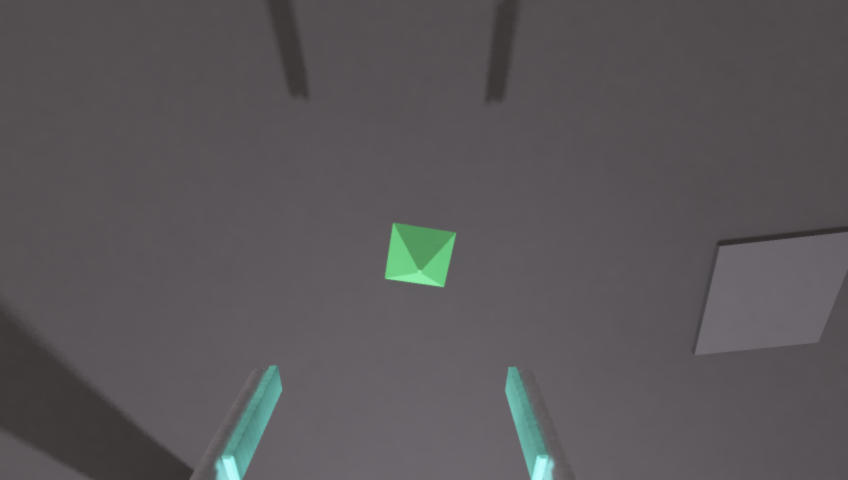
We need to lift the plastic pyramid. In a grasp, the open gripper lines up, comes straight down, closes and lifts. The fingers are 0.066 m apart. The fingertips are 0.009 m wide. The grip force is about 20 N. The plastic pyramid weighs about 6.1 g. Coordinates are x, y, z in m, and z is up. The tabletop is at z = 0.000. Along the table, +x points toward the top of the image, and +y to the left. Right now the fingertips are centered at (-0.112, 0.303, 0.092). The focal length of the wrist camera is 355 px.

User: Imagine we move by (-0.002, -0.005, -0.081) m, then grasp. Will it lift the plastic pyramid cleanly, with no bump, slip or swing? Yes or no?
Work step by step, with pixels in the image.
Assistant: Open fingertips: (348, 259) and (479, 261)
Their height above the table: 0.011 m
Way in: clear.
The fingers overlap it by 0.006 m from their tips.
They meet a corner or a slope.
That's too steep for friction to hold.
Answer: No
